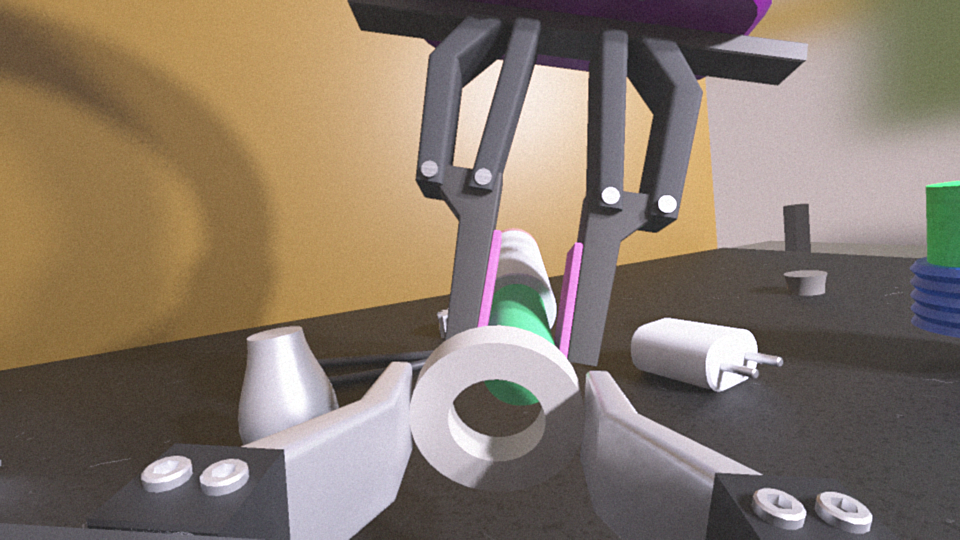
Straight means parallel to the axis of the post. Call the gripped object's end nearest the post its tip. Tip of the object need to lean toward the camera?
No

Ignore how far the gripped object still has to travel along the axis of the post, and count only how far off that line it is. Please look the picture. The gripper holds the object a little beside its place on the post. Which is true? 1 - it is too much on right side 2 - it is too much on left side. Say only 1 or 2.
2

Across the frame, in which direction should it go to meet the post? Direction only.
right

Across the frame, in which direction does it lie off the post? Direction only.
left

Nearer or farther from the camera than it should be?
farther

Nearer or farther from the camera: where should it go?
nearer
